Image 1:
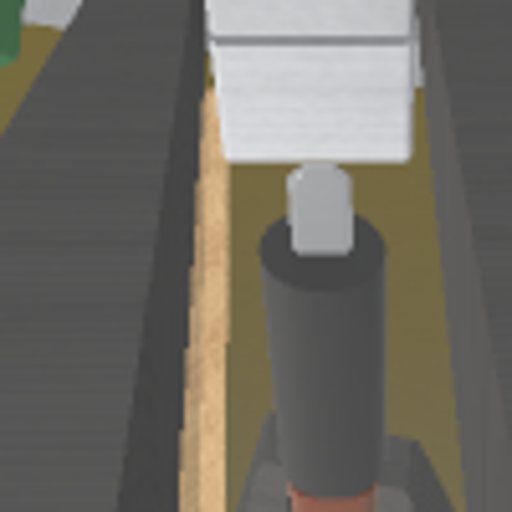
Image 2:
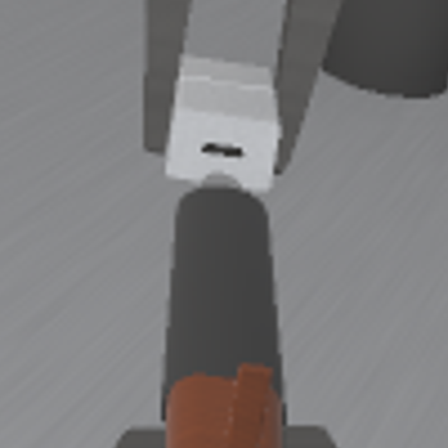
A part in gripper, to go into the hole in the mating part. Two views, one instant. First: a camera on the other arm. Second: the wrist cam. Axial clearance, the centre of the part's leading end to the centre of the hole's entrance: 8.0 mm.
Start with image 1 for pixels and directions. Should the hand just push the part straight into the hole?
Yes. It's lined up and straight, so guide it straight in.
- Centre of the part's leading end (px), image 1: [318, 166]
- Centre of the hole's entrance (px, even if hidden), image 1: [317, 100]
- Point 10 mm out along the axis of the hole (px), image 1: [320, 180]
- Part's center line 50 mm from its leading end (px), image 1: [332, 460]
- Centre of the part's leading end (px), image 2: [222, 174]
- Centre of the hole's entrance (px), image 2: [222, 150]
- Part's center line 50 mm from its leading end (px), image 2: [223, 413]
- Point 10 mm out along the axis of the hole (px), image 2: [223, 181]
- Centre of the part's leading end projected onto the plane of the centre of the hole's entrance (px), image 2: [221, 150]
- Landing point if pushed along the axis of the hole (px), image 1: [315, 100]
